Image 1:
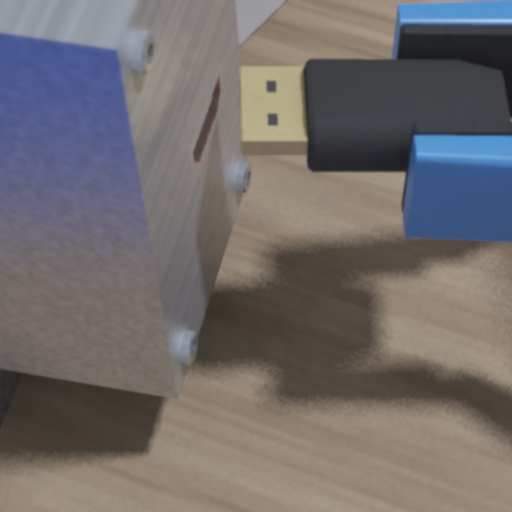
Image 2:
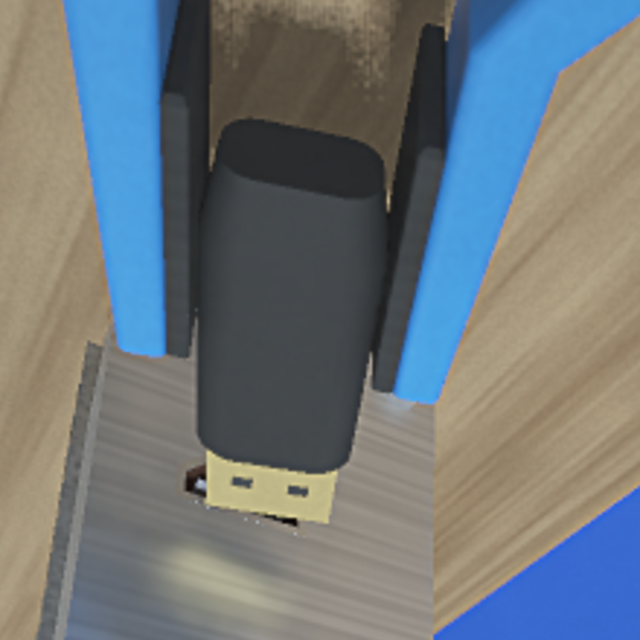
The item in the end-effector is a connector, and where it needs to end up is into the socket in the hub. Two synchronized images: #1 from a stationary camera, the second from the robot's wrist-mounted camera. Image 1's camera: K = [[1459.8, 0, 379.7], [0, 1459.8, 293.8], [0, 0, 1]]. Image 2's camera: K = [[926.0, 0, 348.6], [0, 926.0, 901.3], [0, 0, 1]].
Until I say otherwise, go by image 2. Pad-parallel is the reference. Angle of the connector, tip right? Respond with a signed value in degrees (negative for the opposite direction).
0
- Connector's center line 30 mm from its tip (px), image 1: (459, 115)
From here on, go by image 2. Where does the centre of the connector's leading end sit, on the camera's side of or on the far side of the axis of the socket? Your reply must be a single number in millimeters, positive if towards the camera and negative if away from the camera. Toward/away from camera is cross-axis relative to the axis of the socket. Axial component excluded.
4
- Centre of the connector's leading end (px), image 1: (239, 114)
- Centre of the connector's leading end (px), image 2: (268, 500)
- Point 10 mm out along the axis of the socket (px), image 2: (270, 434)
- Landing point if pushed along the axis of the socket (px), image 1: (201, 108)
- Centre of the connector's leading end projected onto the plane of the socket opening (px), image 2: (254, 529)
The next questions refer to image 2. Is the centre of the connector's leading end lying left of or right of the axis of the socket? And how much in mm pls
Right, 3 mm
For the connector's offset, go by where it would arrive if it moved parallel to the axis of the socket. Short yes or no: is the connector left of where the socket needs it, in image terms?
No
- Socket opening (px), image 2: (243, 493)
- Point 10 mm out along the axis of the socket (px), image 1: (277, 134)
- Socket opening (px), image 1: (207, 123)
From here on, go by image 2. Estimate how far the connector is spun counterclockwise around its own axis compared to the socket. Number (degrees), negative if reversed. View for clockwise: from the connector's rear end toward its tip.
-2
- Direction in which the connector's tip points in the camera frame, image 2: [-0.16, 0.36, 0.92]
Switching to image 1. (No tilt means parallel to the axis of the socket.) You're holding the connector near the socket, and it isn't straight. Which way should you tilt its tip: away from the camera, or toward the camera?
away
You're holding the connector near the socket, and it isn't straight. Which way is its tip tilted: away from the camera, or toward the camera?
toward
